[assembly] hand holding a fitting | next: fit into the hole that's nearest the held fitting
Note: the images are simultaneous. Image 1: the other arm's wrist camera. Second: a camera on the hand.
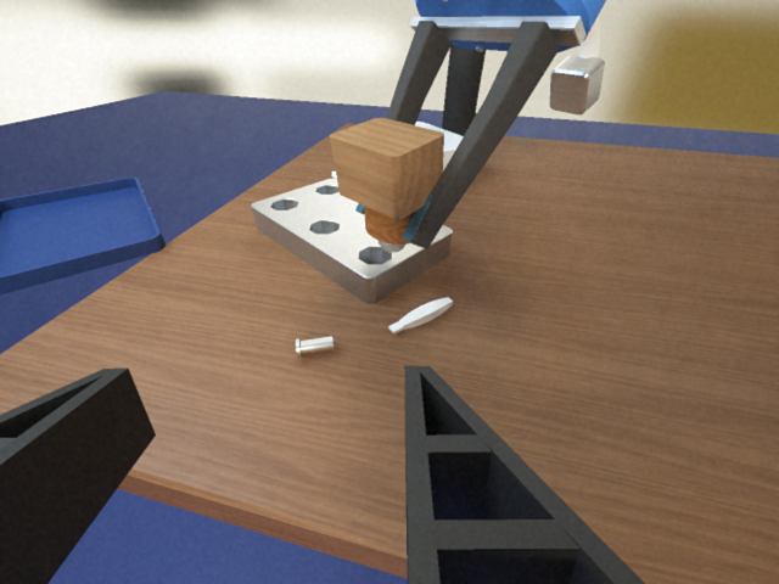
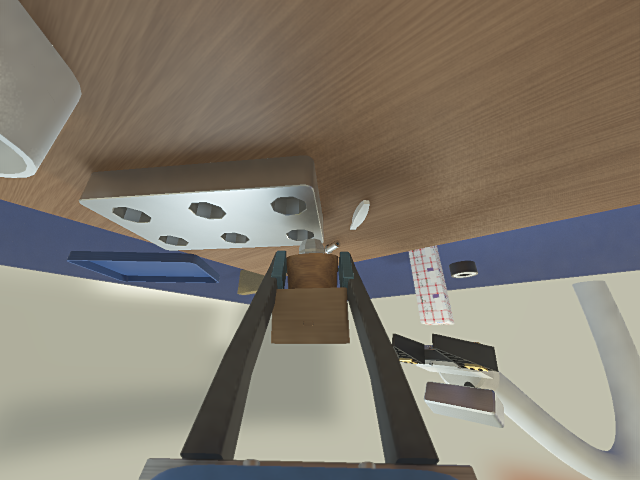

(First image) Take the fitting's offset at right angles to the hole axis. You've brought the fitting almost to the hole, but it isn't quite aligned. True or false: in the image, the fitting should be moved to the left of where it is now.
True

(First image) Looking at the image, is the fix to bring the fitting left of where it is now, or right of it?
The fix is to bring it left.

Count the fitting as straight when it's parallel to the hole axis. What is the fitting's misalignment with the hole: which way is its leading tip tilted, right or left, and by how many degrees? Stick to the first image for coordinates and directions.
Right, 4 degrees

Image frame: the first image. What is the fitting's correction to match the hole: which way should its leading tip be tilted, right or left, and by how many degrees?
Left, 4 degrees

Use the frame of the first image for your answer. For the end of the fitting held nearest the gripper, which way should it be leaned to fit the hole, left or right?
right

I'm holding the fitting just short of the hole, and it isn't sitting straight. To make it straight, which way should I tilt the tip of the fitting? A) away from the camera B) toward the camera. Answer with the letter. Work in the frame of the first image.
B

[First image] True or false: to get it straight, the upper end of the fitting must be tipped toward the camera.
False

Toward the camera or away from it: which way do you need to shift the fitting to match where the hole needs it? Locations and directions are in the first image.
Away

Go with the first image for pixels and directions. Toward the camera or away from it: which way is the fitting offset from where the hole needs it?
Toward
